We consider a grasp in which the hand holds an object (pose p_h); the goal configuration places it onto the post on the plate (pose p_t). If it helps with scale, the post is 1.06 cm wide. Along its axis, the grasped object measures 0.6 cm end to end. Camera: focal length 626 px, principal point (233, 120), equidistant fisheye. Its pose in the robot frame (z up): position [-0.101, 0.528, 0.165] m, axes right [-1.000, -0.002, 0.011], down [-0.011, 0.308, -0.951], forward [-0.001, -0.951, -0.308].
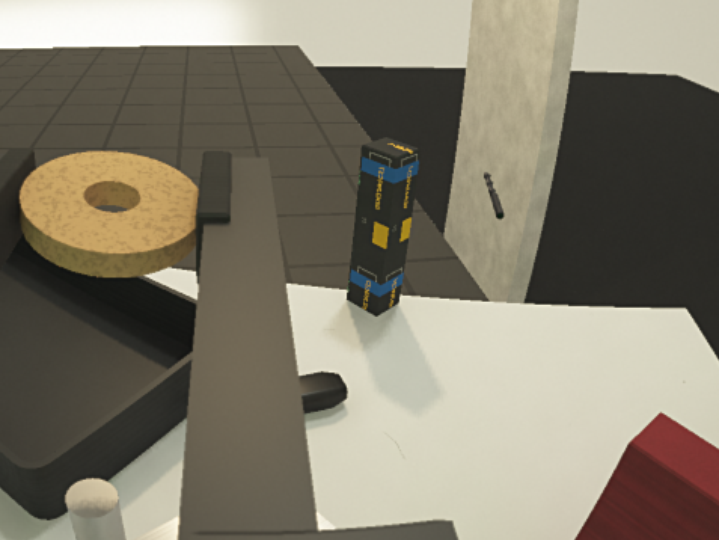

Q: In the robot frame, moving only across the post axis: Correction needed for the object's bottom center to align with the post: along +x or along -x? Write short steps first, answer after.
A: Move right ≈ -11.2 mm, along [-0.96, -0.26, 0.00]
Move to the far side ≈ -28.4 mm, along [0.26, -0.96, 0.00]
x: -11.2 × -0.96 + -28.4 × 0.26 = 3.4 mm
Answer: +x
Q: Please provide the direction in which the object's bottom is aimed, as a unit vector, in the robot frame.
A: [0.14, -0.12, -0.98]
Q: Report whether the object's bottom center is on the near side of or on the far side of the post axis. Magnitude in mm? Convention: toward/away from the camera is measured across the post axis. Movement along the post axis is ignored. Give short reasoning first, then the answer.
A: Bottom at (110, 220), post at (91, 497)
Gap along the axis ≈ 47.7 mm
Pushed straight on, it lands at (128, 399)
Its miss has a component of 93.4 px to the far side
Scale that way ≈ 3.29 px/mm
Offset = 93.4 / 3.29 = 28.4 mm
Answer: 28.4 mm to the far side
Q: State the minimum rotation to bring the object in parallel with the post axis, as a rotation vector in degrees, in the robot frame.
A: [7, 8, 0]
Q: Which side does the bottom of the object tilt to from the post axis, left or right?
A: Left
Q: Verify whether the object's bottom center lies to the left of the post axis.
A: No
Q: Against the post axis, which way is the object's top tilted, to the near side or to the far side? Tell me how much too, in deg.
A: 9 degrees to the near side
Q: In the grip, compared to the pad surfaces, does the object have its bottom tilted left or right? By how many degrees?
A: 8 degrees left
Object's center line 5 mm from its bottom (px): (111, 199)
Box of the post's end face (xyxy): [65, 478, 117, 518]
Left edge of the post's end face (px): (65, 500)
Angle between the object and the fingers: 83 degrees
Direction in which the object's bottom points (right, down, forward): [-0.15, 0.90, 0.42]
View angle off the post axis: 38 degrees
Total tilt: 11 degrees
